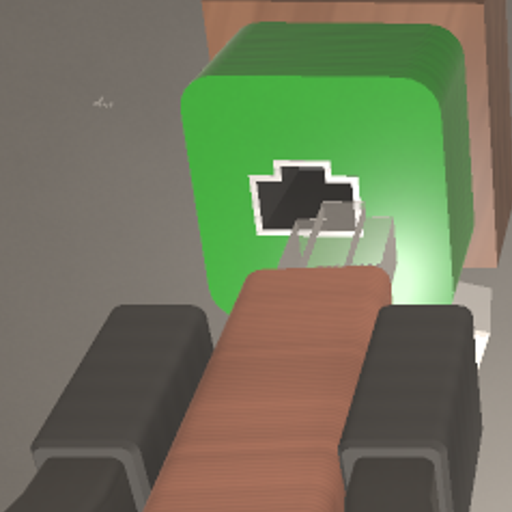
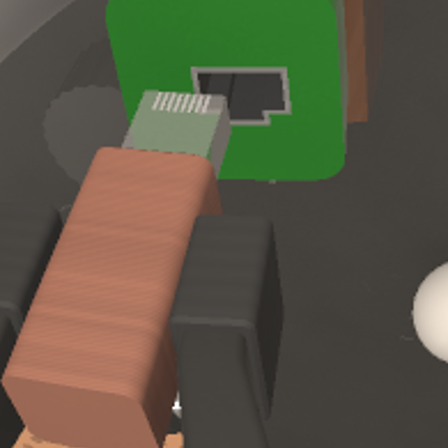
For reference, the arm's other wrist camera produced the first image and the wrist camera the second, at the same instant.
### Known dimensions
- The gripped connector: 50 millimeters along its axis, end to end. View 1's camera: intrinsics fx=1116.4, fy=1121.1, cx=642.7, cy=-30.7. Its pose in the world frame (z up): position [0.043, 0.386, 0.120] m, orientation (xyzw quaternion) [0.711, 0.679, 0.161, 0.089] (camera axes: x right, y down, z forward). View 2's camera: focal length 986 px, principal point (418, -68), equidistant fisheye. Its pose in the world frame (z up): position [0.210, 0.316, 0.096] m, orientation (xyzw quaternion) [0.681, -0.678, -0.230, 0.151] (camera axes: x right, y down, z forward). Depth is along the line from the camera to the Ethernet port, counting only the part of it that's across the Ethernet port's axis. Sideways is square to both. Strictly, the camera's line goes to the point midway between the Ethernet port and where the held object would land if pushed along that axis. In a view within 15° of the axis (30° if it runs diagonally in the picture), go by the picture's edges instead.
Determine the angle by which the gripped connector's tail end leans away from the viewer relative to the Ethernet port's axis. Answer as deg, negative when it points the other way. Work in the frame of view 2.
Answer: 1

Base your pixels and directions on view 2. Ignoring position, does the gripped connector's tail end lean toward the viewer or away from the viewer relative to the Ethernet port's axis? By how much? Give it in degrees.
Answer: away, 1°

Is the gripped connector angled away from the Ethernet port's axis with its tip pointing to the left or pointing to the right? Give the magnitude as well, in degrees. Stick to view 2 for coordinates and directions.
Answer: right, 5°

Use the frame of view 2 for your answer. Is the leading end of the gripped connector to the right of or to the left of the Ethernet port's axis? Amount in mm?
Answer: left, 6.7 mm
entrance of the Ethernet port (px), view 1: (306, 206)
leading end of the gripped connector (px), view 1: (348, 239)
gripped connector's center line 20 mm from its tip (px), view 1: (313, 347)
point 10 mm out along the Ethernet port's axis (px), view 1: (281, 252)
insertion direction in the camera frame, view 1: [0.03, -0.35, 0.94]
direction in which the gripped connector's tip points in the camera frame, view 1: [-0.06, -0.35, 0.94]
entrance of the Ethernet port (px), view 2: (241, 91)
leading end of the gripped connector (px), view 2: (189, 110)
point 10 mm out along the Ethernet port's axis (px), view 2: (233, 138)
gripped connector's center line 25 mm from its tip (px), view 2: (140, 244)
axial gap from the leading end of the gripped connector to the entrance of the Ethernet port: 5.5 mm
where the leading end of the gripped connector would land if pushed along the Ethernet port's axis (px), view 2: (195, 84)
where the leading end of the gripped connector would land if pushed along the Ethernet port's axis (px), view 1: (359, 214)
